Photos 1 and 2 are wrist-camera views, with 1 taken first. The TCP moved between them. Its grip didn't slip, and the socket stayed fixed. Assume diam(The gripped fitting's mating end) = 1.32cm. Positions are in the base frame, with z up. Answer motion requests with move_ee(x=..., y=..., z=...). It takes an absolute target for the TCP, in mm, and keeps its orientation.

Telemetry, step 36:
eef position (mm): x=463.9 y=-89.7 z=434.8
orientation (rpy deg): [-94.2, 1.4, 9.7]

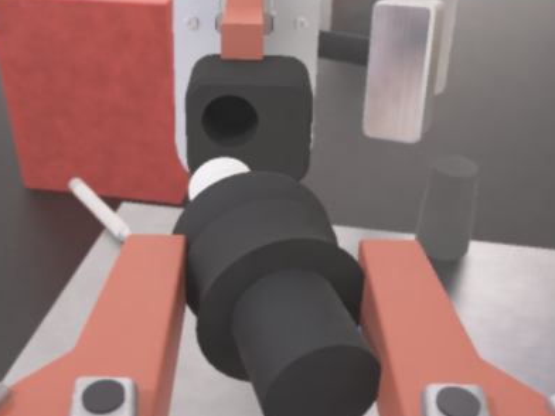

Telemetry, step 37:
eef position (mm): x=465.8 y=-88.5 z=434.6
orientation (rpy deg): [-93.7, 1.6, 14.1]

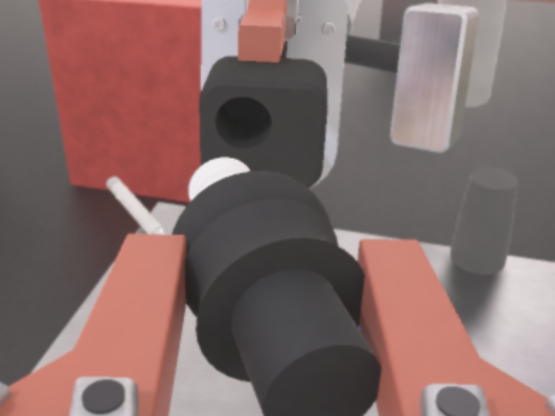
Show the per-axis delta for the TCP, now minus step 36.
x=1.9 y=1.2 z=-0.2
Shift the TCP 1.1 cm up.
move_ee(x=465.8, y=-88.5, z=445.6)
